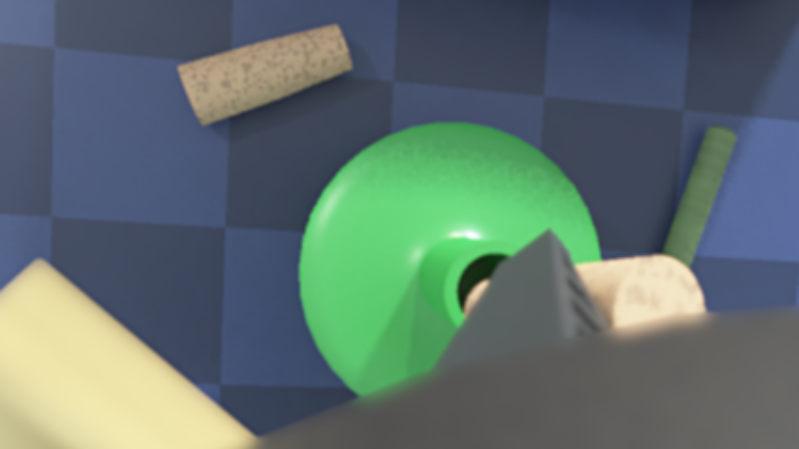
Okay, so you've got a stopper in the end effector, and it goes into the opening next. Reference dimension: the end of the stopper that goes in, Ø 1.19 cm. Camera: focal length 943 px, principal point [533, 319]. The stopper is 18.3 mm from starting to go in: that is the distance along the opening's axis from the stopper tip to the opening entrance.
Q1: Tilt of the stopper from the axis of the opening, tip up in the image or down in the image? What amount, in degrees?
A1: down, 5°
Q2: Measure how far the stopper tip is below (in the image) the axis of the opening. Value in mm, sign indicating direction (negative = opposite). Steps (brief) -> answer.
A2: Tip at [495, 315], opening at [495, 291]
Gap along the axis ≈ 18.3 mm
Pushed straight in, it lands at [472, 303]
Its miss has a component of 11.2 px down in the image
Scale that way ≈ 6.45 px/mm
Offset = 11.2 / 6.45 = 1.7 mm
=> 1.7
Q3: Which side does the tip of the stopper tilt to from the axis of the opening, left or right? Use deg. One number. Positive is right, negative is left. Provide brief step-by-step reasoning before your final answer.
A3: Tip at [495, 315]
30 mm back along its center line: [639, 315]
If it were straight, that would be at [551, 343]
The difference has a component of 93.3 px right
At about 8.97 px/mm, that's 93.3 / 8.97 = 10.4 mm
Its rear end leans asin(10.4 / 30) = 20° that way, so its tip points left
=> -20
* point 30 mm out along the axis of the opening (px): [542, 310]
